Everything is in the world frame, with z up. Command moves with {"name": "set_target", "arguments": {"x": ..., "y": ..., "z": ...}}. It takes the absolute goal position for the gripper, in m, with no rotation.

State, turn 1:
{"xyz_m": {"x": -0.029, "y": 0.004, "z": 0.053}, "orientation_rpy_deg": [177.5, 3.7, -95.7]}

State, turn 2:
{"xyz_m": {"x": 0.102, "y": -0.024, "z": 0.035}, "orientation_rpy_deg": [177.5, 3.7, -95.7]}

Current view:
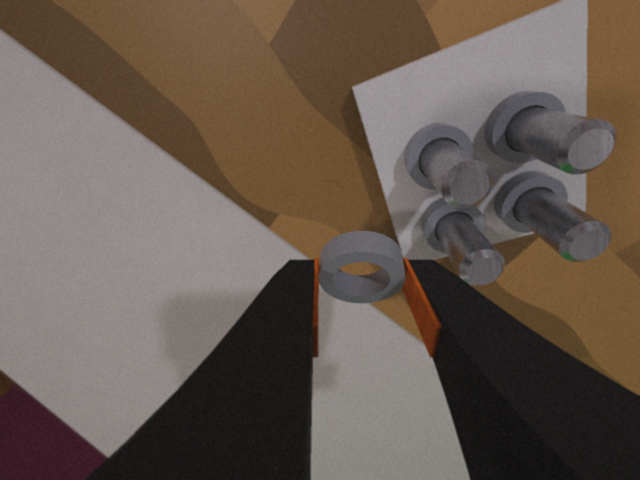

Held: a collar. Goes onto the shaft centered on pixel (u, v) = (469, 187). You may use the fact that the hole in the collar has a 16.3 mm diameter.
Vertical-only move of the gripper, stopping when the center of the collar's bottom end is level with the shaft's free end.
{"name": "set_target", "arguments": {"x": 0.102, "y": -0.024, "z": 0.025}}
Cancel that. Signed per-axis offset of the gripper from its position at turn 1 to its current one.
{"x": 0.131, "y": -0.028, "z": -0.018}
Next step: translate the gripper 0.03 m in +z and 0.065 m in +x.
{"name": "set_target", "arguments": {"x": 0.167, "y": -0.024, "z": 0.065}}
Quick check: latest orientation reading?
[177.5, 3.7, -95.7]
